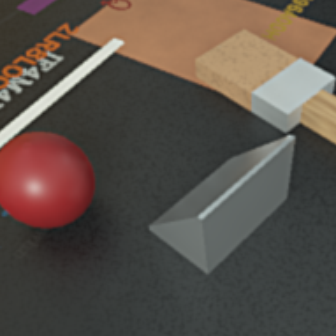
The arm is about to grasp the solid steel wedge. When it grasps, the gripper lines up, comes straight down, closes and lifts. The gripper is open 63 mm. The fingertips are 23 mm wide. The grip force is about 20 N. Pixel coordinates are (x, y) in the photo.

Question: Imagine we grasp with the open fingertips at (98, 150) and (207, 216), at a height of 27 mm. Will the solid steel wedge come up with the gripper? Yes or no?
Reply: No
